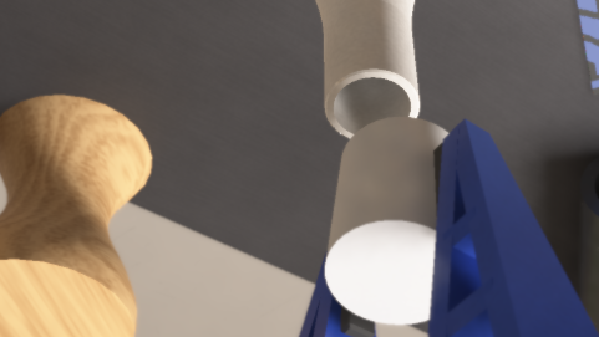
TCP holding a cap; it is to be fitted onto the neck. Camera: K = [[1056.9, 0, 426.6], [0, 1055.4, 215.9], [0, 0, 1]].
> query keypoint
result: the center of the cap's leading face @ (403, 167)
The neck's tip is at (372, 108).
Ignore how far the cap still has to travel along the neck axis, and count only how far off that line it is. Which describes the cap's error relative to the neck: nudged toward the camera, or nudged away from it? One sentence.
It's nudged away from the camera.

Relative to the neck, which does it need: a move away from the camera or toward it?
toward

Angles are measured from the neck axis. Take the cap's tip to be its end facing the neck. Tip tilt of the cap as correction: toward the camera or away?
As correction, the tip should be tilted 6° toward the camera.

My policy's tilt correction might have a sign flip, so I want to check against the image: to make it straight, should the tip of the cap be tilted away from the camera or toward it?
The tip should be tilted toward the camera.

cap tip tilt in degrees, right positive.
6

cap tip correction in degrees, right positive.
-6

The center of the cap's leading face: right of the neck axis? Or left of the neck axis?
Right

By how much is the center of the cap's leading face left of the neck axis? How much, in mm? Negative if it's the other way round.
-4

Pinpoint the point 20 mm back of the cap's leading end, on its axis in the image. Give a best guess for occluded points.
(397, 255)

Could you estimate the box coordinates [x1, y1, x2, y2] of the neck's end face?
[325, 70, 419, 143]

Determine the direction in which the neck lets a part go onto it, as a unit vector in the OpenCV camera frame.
[-0.07, -0.71, 0.70]

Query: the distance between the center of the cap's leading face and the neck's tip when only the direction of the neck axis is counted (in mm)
12 mm

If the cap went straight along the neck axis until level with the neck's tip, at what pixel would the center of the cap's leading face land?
(399, 114)

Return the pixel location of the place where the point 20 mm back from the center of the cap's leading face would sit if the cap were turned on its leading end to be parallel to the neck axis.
(412, 266)
